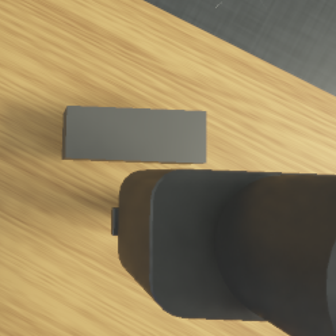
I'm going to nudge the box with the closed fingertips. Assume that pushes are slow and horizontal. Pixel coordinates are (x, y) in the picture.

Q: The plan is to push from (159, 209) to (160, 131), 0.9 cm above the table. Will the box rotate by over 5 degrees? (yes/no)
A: yes
